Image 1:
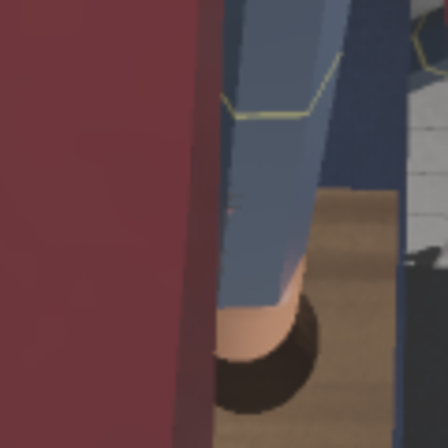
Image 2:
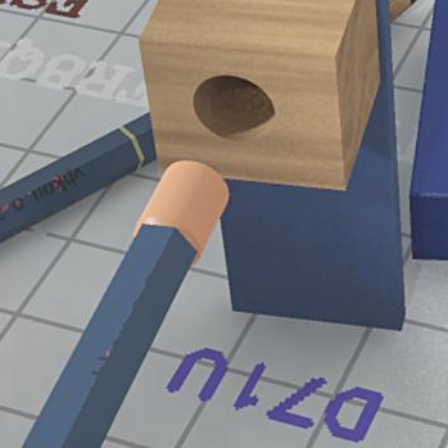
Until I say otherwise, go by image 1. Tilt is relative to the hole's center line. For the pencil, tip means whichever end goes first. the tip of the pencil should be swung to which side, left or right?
right
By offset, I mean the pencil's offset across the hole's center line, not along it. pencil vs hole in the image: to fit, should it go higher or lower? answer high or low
high
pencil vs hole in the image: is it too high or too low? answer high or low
low
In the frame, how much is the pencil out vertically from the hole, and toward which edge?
2.4 mm, toward the bottom edge
